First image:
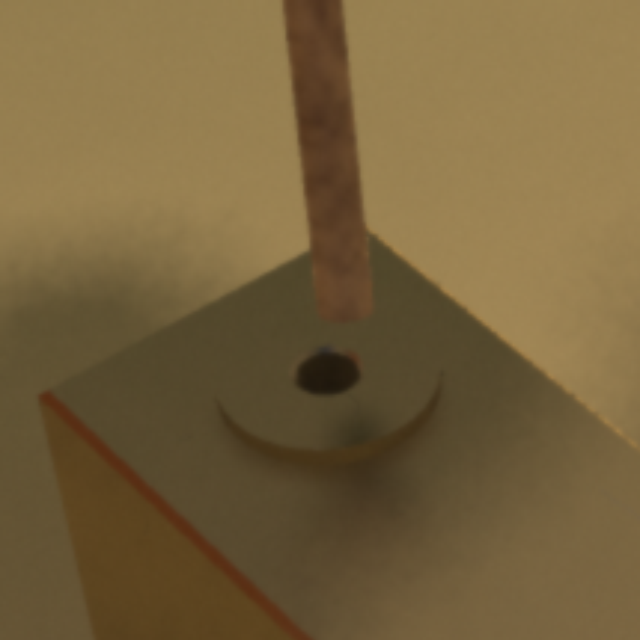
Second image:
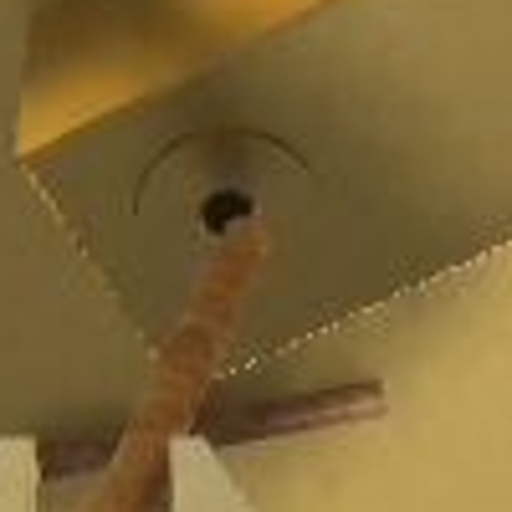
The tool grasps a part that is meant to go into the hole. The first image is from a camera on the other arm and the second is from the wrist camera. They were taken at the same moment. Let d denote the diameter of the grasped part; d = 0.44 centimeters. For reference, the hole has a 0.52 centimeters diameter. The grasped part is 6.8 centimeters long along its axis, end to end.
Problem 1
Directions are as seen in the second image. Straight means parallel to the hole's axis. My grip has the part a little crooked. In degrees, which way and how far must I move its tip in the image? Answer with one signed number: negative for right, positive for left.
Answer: 18°
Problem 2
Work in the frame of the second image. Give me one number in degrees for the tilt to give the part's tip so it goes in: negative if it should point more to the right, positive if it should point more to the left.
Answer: +18°
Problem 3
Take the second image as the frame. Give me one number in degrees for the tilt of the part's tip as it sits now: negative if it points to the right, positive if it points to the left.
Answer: -18°
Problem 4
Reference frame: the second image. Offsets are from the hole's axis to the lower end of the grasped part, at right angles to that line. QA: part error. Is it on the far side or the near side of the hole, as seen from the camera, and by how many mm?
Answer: Near side, 1.7 mm
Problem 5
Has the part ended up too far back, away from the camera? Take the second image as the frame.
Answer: No
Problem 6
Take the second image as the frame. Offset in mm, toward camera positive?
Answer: 1.7 mm
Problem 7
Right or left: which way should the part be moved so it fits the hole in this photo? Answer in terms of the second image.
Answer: left
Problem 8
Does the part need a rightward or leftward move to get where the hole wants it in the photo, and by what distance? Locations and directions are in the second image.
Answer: Leftward, 1.6 mm
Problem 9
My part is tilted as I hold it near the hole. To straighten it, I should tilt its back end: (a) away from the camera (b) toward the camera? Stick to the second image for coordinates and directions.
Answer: a
